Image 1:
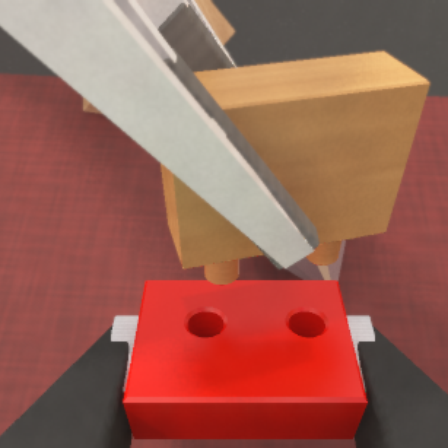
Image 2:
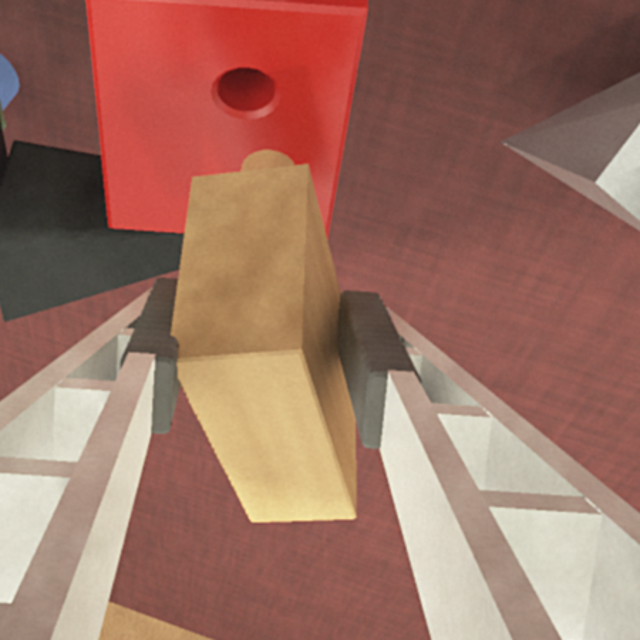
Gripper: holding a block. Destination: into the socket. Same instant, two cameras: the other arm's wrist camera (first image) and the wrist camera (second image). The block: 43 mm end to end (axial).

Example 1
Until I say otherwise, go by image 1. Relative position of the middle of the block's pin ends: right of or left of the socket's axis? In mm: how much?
3.0 mm right

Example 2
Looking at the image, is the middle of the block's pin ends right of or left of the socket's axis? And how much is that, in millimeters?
3.0 mm right
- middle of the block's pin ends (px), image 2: (284, 221)

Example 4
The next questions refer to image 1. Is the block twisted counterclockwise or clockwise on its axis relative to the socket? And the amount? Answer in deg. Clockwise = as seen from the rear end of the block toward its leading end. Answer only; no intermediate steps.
16 degrees counterclockwise

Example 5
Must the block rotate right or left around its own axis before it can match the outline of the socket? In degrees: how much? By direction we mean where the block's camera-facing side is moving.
16 degrees left
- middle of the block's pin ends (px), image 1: (272, 265)
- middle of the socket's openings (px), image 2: (242, 150)
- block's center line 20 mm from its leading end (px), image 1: (278, 194)
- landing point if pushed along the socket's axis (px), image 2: (286, 169)
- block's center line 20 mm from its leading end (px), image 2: (279, 316)

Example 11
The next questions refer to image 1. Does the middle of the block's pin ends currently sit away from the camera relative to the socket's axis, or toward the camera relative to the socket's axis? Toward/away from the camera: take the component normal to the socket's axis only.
away
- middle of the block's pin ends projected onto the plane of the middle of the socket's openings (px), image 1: (269, 300)

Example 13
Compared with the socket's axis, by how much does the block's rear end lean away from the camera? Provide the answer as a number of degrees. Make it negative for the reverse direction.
-1
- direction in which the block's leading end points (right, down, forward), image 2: [0.07, -0.77, 0.63]

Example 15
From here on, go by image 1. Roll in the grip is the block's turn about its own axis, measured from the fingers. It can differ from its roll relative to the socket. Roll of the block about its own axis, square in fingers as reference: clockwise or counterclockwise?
counterclockwise
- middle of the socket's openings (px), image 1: (256, 321)
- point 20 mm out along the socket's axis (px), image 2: (235, 239)
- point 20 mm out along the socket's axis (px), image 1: (260, 260)
